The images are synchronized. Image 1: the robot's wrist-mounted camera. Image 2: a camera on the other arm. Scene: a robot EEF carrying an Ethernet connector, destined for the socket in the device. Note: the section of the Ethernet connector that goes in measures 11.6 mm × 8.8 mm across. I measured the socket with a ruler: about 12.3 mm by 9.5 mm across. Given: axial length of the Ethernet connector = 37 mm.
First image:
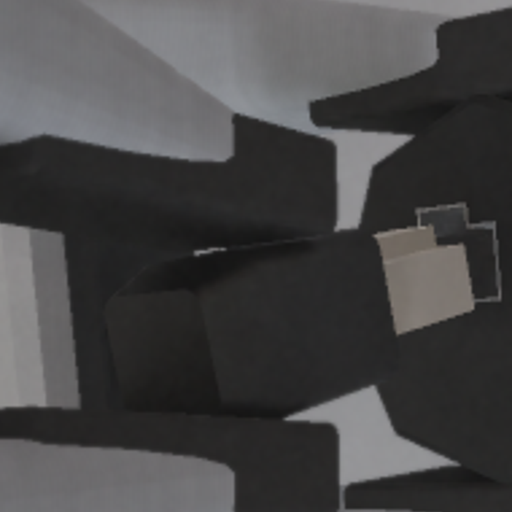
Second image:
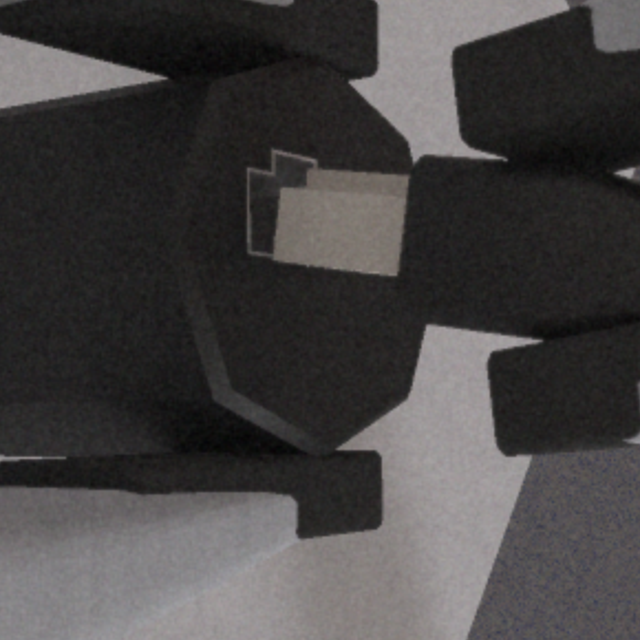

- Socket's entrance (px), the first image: (446, 266)
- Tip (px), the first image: (423, 281)
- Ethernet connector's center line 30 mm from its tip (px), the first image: (222, 339)
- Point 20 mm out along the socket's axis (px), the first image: (318, 267)
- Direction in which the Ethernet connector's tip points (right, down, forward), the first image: [0.48, -0.25, 0.84]
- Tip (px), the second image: (317, 230)
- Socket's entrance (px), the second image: (295, 219)
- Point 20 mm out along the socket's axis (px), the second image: (469, 201)
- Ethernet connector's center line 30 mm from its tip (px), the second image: (596, 259)
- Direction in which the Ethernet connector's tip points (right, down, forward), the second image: [-0.87, -0.13, 0.47]
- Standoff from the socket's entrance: 3.3 mm
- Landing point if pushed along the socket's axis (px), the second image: (290, 233)
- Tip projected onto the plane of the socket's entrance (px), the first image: (442, 280)
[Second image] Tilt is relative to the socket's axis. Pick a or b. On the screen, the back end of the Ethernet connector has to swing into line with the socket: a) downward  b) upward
b
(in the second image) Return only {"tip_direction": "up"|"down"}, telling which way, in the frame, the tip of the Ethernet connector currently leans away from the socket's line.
{"tip_direction": "up"}
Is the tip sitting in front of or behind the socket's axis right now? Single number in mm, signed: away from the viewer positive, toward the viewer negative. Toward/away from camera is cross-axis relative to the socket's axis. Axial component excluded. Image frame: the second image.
-0.9
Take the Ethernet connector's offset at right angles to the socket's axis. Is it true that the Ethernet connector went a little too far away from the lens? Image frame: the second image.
No
